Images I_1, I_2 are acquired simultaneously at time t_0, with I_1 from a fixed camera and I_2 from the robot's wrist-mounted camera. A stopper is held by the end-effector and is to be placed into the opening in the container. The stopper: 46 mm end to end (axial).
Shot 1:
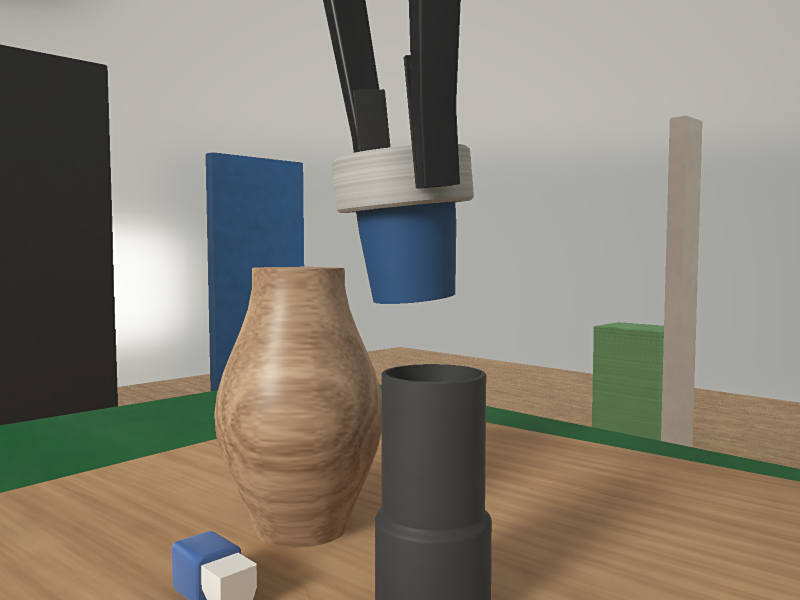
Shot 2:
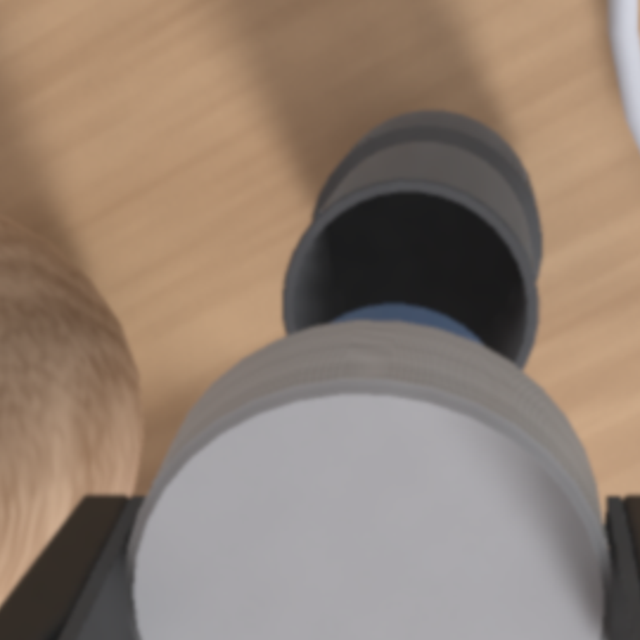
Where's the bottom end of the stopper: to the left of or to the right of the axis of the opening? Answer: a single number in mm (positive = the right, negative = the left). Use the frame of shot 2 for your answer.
-0.5

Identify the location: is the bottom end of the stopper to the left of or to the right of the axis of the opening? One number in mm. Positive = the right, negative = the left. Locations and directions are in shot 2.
-0.5

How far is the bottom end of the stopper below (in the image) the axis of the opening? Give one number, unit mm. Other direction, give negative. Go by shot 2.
6.8

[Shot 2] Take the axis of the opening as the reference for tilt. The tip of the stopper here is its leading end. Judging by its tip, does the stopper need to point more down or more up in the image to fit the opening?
down

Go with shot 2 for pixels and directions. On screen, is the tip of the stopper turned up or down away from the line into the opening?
up
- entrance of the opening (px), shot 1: (433, 372)
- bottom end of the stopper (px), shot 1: (414, 297)
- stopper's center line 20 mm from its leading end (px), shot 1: (408, 236)
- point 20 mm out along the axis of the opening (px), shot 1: (433, 312)
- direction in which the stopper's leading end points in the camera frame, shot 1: [0.10, 0.99, 0.12]
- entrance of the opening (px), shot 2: (410, 311)
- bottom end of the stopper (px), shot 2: (396, 413)
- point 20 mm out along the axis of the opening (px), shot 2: (401, 346)
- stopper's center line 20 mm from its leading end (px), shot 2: (386, 485)
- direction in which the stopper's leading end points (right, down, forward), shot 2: [0.00, -0.47, 0.88]
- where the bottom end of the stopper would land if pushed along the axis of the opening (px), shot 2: (407, 360)
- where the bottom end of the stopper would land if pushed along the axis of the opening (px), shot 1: (414, 373)

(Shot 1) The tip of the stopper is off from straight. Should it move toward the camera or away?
toward

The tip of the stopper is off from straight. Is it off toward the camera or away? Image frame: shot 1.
away

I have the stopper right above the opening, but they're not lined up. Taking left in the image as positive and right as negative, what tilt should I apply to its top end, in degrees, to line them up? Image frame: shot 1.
-5.4°
